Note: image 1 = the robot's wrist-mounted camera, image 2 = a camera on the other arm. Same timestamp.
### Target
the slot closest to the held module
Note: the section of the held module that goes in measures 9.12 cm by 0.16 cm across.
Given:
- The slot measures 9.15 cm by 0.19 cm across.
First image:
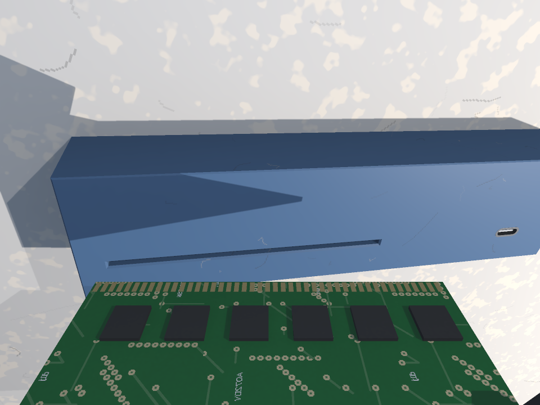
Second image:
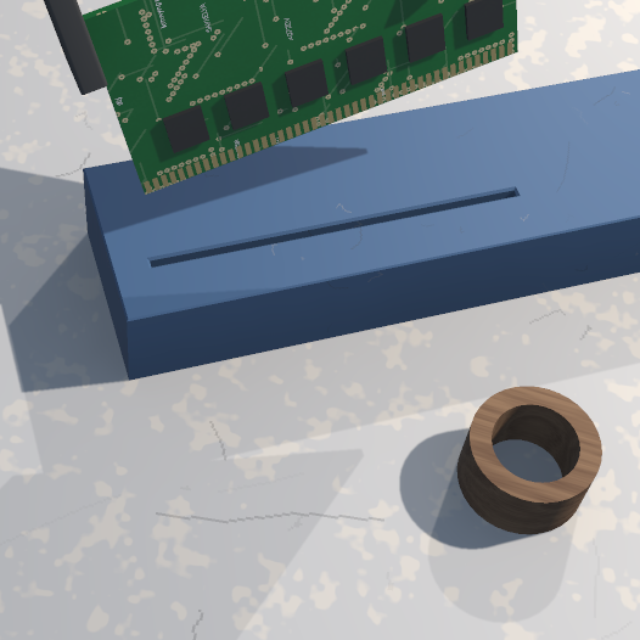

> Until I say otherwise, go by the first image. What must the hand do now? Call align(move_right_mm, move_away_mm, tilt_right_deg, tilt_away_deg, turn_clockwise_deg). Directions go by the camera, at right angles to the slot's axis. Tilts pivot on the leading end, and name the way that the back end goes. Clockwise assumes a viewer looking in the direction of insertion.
align(-2.2, 11.1, 10, 9, 4)
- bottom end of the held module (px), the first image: (269, 283)
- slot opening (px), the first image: (253, 253)
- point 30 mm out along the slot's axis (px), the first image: (272, 327)
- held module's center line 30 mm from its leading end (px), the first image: (269, 386)
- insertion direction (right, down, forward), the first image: [-0.20, -0.56, 0.80]
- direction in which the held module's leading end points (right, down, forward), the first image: [0.00, -0.47, 0.88]
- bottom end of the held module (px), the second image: (332, 121)
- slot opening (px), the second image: (338, 226)
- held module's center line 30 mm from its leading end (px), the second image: (313, 19)
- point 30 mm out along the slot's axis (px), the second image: (353, 141)
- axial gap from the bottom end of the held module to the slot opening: 24.6 mm
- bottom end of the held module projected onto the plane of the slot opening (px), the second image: (321, 190)
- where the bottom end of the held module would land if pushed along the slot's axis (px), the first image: (253, 226)
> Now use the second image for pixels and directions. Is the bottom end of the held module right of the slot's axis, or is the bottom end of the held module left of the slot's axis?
left
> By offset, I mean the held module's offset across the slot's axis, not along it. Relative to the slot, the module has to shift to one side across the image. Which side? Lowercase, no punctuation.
right
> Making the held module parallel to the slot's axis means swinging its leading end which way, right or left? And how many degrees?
left, 14°
